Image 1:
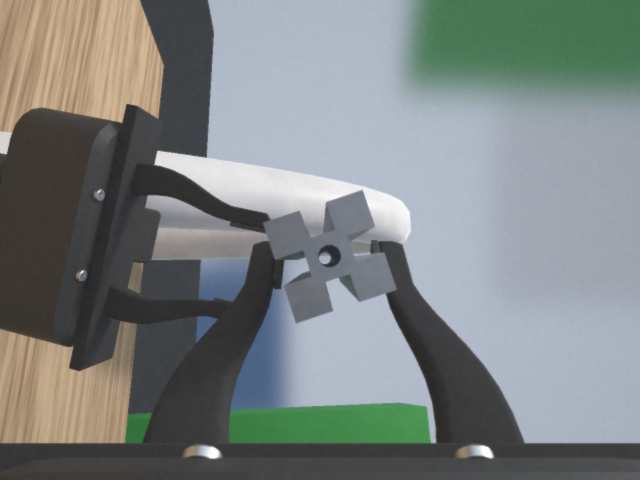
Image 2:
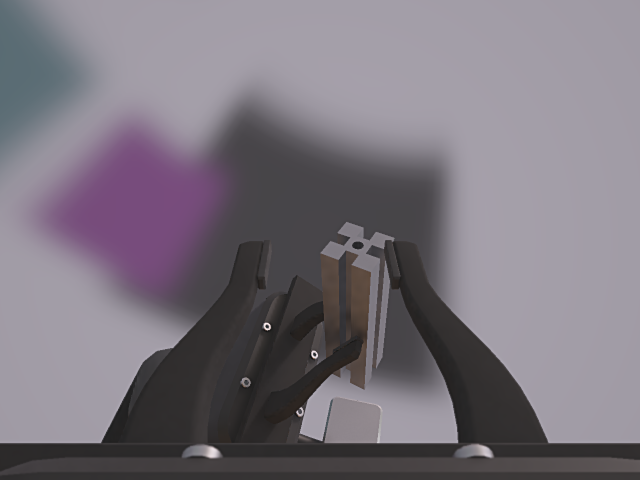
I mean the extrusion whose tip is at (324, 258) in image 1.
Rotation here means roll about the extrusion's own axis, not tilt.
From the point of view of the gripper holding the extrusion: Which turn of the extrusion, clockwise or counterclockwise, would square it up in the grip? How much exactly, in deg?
18.4 degrees clockwise
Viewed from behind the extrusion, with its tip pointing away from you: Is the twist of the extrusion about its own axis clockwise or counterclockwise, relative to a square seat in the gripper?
Counterclockwise
